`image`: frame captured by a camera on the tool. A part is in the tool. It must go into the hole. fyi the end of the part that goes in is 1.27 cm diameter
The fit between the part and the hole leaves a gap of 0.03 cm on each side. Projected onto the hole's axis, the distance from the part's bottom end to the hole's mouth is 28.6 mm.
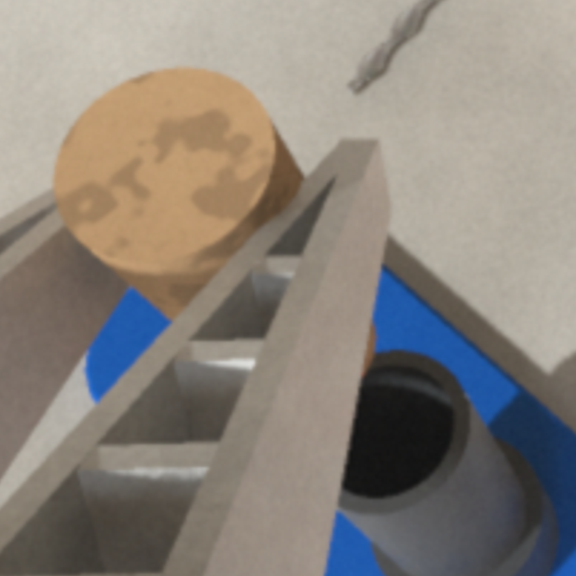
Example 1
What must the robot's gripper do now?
It's lined up and straight, so push it straight in.

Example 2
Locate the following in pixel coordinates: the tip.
(317, 346)

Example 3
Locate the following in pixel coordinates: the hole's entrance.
(386, 430)

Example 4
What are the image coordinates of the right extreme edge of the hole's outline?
(453, 431)

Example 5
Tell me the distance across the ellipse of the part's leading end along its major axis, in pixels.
123 px

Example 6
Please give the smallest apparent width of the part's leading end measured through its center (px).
104 px

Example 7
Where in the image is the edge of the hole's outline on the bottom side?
(374, 498)

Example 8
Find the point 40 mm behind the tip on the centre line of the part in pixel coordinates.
(170, 168)

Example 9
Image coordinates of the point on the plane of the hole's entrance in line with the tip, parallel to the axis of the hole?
(386, 430)
